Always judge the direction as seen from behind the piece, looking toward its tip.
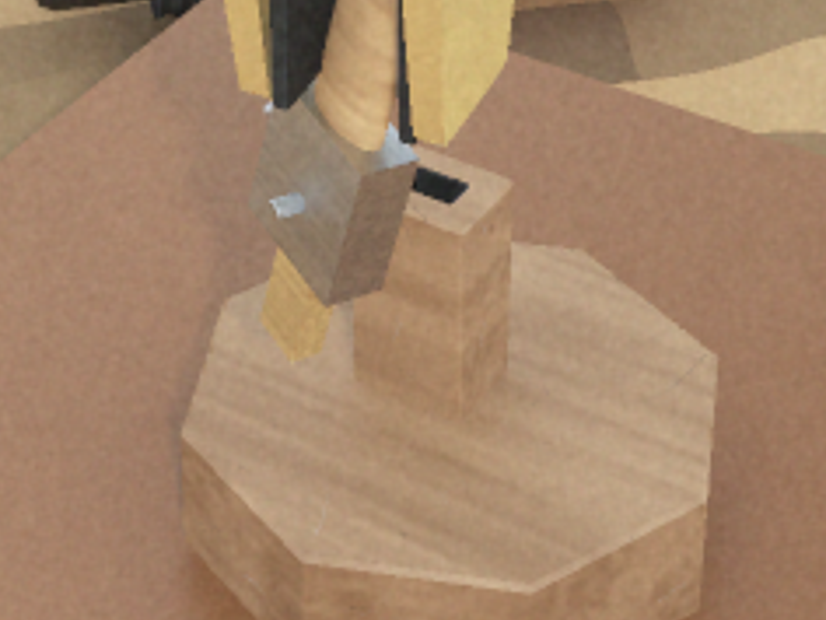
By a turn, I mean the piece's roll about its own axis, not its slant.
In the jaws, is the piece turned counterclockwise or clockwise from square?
Clockwise
